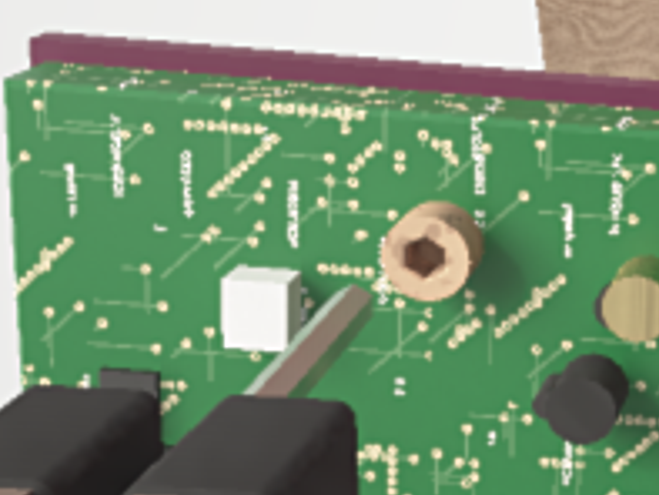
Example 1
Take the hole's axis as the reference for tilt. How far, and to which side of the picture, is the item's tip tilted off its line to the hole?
2° to the left
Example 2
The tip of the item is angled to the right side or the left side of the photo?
It is angled to the left side.
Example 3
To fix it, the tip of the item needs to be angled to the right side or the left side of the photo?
It needs to be angled to the right side.
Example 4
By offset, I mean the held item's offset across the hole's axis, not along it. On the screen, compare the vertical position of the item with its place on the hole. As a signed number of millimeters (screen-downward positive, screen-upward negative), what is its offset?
-3 mm
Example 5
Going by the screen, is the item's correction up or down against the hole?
The correction is down on the screen.
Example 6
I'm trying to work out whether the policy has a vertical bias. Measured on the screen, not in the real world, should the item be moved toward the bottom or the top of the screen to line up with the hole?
Bottom
